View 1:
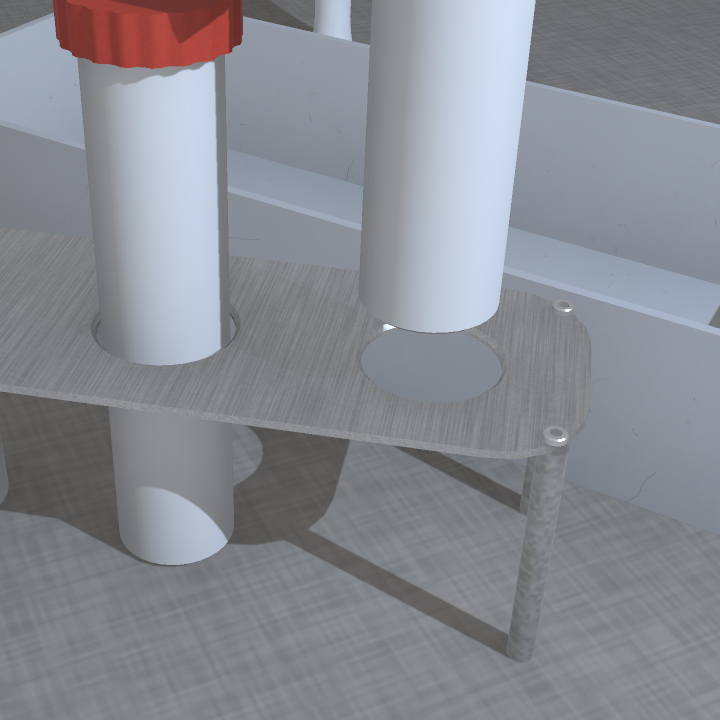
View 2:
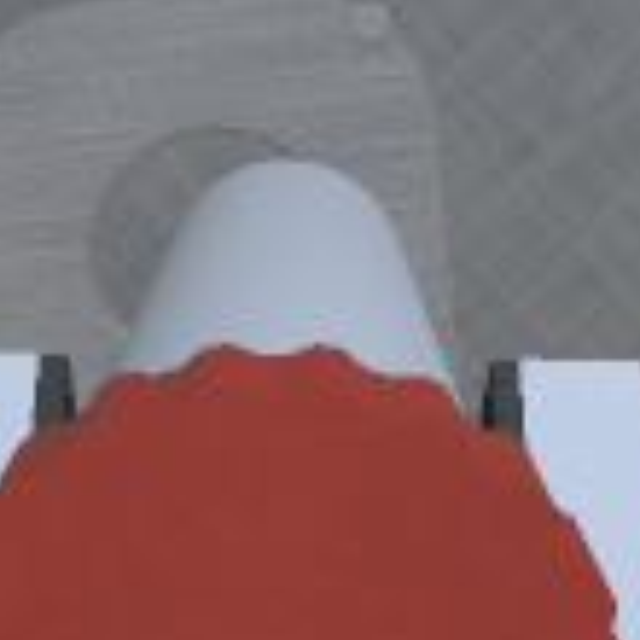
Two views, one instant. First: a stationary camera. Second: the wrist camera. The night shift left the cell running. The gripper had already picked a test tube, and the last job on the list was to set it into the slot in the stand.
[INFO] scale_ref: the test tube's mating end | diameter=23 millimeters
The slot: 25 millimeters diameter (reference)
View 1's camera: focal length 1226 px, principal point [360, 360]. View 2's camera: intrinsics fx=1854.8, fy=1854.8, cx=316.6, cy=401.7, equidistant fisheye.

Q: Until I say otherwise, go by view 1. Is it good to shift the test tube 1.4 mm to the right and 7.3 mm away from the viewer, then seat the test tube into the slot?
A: Yes. It's already straight, so go ahead.

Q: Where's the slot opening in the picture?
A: [431, 357]

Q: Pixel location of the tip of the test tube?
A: [428, 300]

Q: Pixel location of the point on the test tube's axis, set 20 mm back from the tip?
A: [437, 189]

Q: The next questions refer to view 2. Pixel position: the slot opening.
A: [214, 253]

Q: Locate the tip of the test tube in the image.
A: [285, 278]

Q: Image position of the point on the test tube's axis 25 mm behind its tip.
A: [283, 327]

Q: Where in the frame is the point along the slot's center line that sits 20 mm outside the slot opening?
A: [206, 284]

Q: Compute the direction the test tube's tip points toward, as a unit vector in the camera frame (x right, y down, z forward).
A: [-0.01, -0.23, 0.97]

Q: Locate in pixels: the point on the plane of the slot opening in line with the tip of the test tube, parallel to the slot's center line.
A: [285, 254]

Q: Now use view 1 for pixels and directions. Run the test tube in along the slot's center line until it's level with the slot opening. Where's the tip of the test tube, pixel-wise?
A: [421, 380]
